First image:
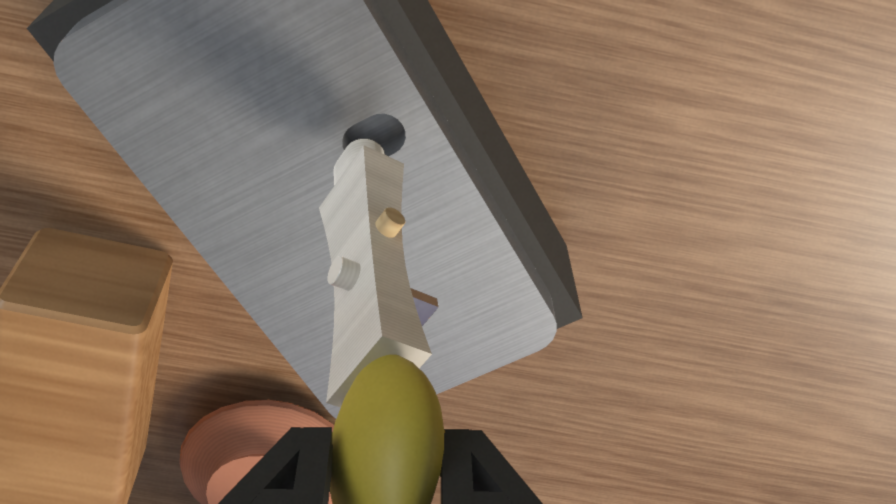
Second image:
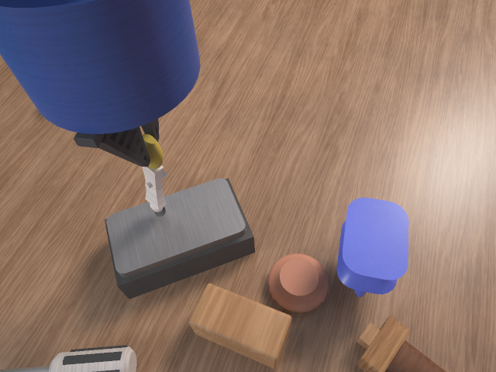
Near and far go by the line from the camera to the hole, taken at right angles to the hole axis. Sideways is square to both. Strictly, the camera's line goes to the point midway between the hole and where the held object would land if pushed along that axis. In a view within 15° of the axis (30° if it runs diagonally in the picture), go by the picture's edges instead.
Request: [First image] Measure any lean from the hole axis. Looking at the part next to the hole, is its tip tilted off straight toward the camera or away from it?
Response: Its tip is tilted off toward the camera.
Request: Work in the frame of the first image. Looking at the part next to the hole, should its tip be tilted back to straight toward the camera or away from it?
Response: Its tip should be tilted back away from the camera.
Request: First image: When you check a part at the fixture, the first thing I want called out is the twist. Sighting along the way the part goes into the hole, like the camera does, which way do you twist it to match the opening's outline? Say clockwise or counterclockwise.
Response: clockwise
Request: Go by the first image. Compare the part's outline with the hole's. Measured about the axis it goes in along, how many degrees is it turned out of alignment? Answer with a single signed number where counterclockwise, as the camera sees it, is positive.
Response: +28.4 degrees
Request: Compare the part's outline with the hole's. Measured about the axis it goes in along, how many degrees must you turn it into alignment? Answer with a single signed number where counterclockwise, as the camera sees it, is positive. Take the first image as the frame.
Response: -28.4 degrees
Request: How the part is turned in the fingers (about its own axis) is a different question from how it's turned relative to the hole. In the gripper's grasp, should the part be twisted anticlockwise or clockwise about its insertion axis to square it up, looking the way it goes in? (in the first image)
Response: Anticlockwise
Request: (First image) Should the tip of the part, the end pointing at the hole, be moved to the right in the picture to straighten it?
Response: Yes
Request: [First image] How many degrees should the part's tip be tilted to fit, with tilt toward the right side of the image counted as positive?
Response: 7.0°
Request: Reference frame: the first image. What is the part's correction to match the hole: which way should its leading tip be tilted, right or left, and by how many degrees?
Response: Right, 7.0 degrees
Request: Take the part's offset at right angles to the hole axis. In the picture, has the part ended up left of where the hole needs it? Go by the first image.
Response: Yes
